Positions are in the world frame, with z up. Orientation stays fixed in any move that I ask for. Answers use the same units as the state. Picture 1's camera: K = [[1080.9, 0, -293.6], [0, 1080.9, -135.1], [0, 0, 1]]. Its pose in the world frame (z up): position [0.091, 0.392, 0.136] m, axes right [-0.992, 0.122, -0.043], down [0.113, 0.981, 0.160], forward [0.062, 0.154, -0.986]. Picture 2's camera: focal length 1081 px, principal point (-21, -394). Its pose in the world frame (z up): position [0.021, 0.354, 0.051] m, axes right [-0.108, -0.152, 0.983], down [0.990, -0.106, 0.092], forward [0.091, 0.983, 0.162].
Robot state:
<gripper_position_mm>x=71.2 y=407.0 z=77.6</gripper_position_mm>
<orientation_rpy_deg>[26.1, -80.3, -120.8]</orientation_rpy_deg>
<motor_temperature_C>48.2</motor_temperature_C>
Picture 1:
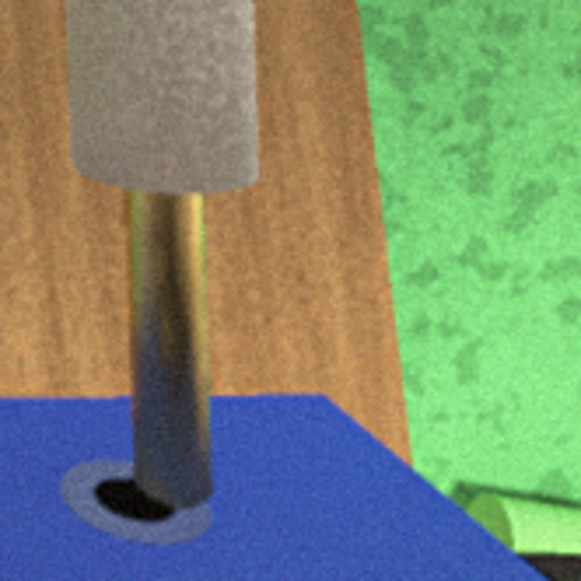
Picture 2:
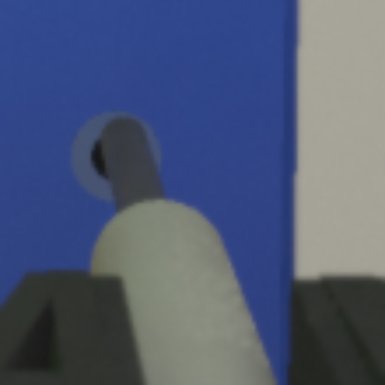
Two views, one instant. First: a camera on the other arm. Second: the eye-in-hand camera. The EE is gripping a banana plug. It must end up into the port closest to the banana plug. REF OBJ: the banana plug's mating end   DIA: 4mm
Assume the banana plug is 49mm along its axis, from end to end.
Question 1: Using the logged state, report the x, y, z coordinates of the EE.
x=71.2 y=407.0 z=77.6
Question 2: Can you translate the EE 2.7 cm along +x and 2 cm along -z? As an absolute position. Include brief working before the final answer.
Now at x=71.2 y=407.0 z=77.6
Move by x=27.0 y=0.0 z=-20.0
x: 71.2 + 27.0 = 98.2
y: 407.0 + 0.0 = 407.0
z: 77.6 - 20.0 = 57.6
Answer: x=98.2 y=407.0 z=57.6
